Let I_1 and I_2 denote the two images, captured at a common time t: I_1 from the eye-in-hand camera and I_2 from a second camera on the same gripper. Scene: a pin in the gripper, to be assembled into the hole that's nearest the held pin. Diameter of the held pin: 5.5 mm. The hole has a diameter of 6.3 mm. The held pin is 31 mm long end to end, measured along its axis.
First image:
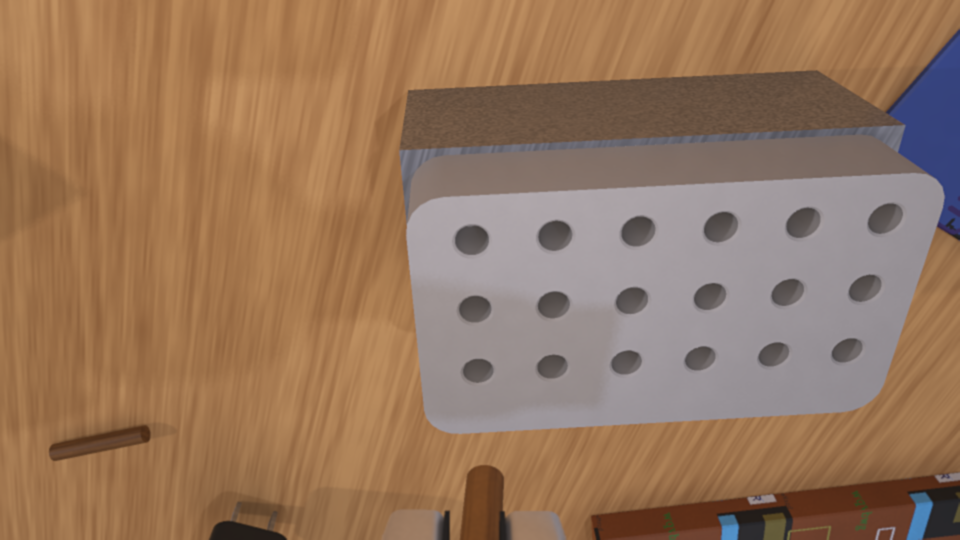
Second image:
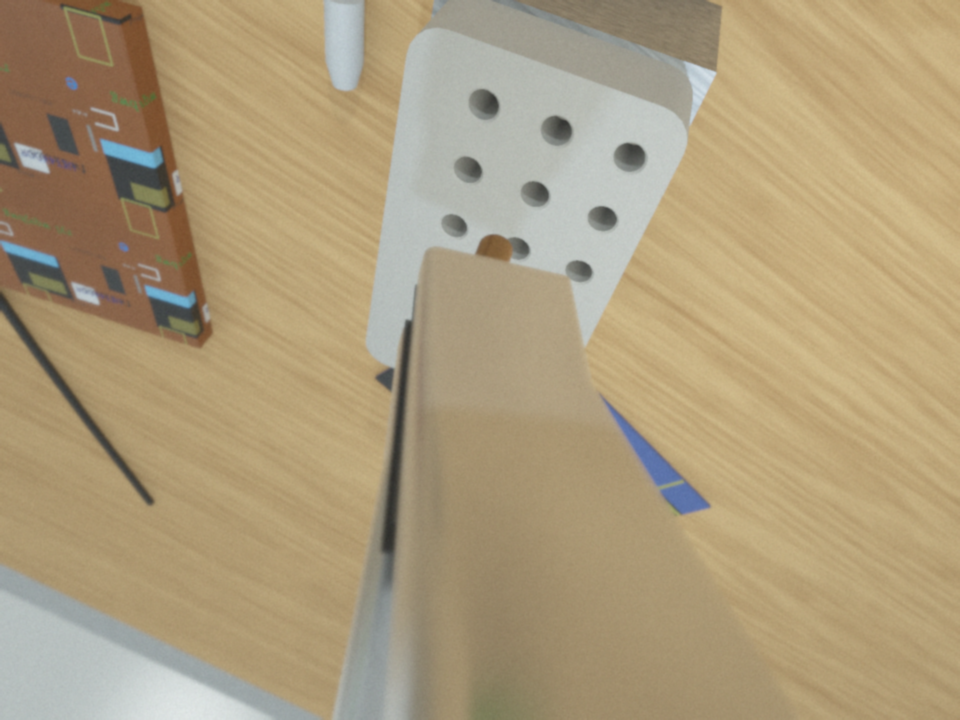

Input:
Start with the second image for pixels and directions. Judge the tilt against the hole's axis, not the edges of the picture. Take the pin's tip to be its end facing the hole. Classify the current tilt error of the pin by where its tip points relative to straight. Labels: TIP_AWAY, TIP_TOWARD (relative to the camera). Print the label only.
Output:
TIP_AWAY

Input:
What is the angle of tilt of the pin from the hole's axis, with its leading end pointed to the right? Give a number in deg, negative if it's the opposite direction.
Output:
-2.7

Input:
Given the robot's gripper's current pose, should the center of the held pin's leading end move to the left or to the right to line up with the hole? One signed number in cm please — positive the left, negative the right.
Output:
-0.16

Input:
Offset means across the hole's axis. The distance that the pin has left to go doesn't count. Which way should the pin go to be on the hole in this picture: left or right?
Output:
right
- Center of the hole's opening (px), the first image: (475, 310)
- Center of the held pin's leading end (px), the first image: (485, 479)
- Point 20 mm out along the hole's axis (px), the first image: (479, 377)
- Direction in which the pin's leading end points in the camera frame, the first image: [0.06, -0.47, 0.88]
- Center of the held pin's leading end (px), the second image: (495, 249)
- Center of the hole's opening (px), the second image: (555, 132)
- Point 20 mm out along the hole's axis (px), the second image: (533, 184)
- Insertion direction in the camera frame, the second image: [0.27, -0.69, 0.67]
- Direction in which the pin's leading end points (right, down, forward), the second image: [0.19, -0.64, 0.75]
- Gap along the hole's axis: 4.09 cm
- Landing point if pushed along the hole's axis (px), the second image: (548, 128)
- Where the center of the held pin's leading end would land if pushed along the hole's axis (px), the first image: (475, 317)

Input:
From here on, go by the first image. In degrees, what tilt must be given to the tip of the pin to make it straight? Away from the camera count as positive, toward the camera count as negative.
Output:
-3.2°

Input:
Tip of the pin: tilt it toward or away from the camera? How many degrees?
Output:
Toward, 3.2°
